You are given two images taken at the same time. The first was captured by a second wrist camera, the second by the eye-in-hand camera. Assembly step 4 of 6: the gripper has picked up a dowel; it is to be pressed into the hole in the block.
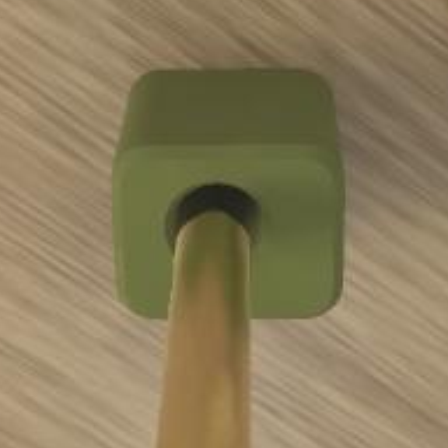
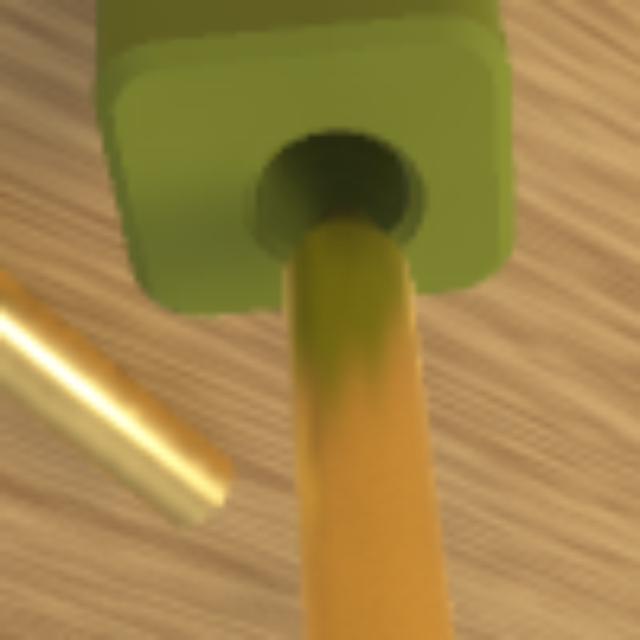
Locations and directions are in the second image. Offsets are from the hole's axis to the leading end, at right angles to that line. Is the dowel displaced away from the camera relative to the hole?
Yes
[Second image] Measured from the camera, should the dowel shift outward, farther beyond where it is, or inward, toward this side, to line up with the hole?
Inward
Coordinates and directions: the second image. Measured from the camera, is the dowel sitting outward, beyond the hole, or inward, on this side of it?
Outward
